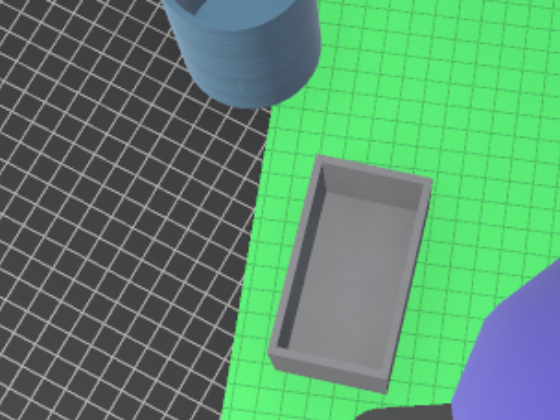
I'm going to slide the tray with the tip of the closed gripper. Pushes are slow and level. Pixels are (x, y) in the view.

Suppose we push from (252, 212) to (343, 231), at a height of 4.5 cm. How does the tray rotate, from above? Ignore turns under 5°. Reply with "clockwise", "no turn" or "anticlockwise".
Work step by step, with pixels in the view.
In the view, it goes mostly right.
The center of mass is at (352, 278). Projected to the push's height, it's at (351, 266).
The push's line passes above the center of mass.
Pushing right, above the center of mass, turns it clockwise.
Answer: clockwise
